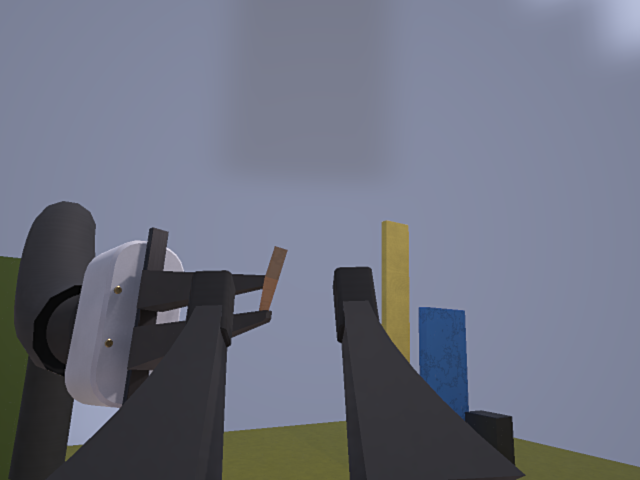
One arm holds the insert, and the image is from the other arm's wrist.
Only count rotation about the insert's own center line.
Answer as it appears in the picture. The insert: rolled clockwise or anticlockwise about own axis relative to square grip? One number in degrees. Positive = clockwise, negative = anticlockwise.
14

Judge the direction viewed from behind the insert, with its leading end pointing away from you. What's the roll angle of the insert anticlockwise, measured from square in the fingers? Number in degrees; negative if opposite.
14
